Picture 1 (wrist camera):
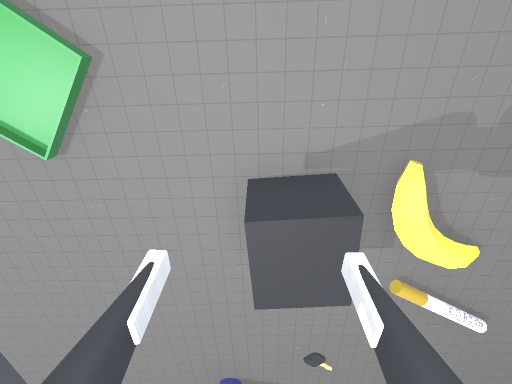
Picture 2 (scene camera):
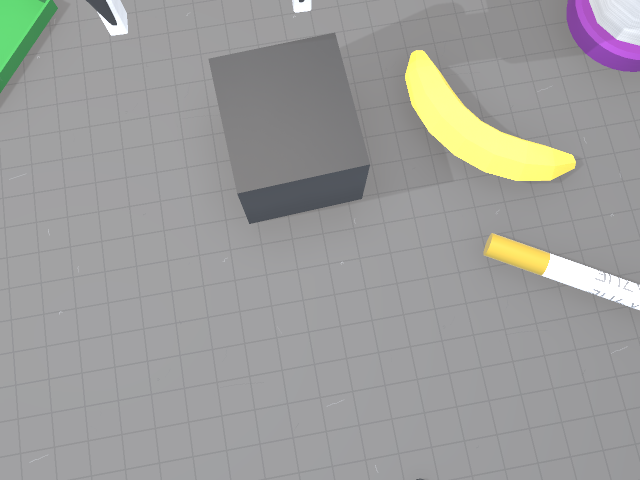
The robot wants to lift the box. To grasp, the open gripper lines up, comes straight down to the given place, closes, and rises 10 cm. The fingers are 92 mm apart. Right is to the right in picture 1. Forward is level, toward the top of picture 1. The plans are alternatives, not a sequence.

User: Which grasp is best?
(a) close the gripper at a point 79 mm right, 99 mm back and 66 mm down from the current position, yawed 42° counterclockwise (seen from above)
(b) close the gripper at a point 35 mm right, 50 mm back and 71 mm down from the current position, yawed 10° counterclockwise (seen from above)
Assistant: (b)
